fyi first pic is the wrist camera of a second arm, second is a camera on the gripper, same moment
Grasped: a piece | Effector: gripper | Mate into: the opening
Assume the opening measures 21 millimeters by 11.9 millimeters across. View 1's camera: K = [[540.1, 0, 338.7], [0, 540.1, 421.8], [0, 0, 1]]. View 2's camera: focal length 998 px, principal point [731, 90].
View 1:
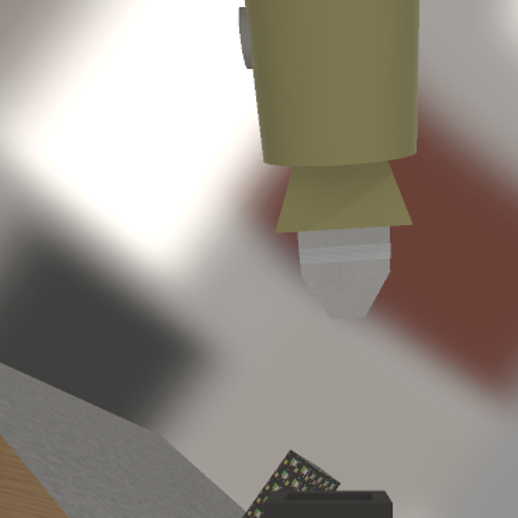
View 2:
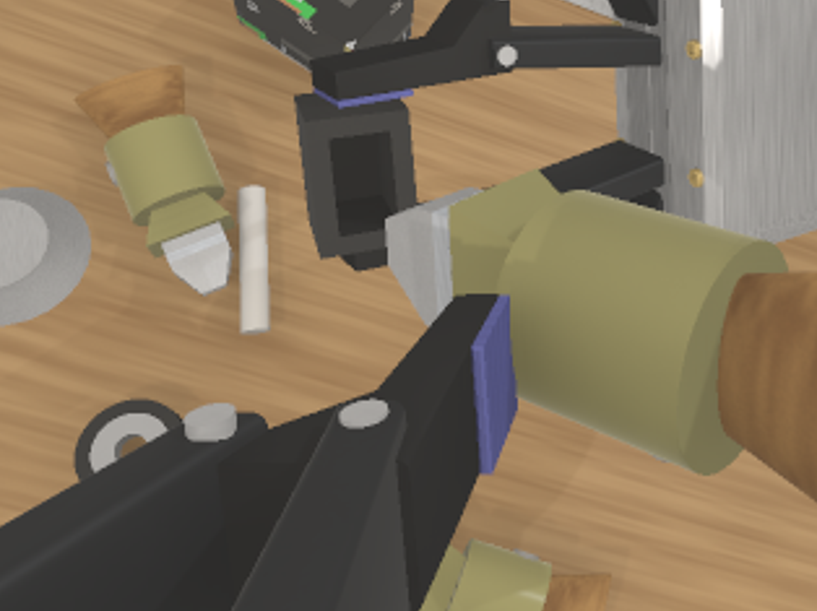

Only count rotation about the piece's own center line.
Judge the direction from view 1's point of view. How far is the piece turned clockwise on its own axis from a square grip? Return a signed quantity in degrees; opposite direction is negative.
5
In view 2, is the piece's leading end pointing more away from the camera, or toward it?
Away
